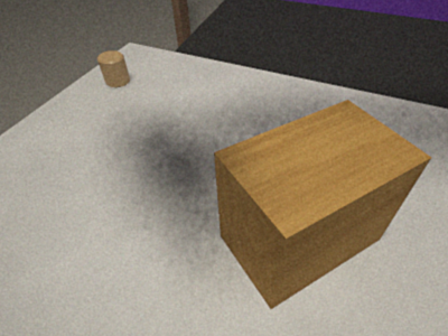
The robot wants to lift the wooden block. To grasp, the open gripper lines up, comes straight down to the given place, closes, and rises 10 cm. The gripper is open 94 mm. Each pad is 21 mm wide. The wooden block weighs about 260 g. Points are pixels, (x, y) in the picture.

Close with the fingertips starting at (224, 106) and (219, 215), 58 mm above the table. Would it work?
No.
